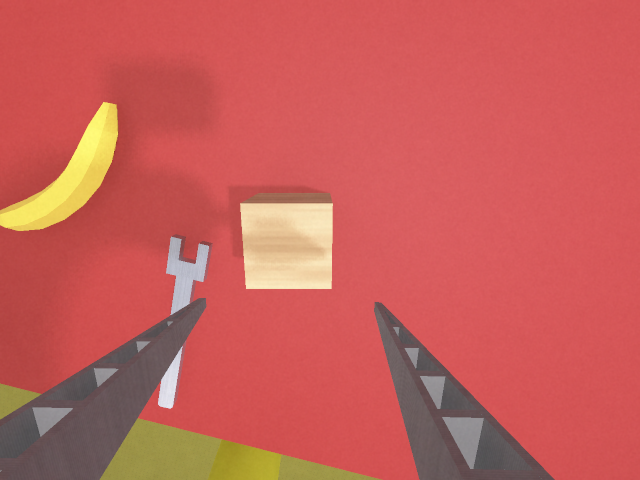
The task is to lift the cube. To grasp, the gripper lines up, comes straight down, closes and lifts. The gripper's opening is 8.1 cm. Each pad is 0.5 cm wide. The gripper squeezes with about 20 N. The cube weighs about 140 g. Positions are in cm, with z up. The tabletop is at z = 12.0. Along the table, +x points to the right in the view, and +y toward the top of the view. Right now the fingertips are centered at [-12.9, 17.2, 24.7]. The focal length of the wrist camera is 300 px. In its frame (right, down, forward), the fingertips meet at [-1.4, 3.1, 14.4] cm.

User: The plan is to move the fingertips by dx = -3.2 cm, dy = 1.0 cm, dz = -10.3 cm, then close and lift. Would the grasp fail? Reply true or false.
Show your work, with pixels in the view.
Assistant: Open fingertips: [213, 231] and [313, 233]
Their height above the table: 2.4 cm
Way in: a finger hits the cube at [317, 249].
Answer: true

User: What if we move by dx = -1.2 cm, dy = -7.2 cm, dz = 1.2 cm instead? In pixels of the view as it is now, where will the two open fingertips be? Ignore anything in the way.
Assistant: [187, 443] and [347, 447]

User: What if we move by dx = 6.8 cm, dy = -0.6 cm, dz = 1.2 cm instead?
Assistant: [349, 328] and [531, 332]

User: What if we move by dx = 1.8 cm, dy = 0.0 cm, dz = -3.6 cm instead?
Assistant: [258, 274] and [393, 277]
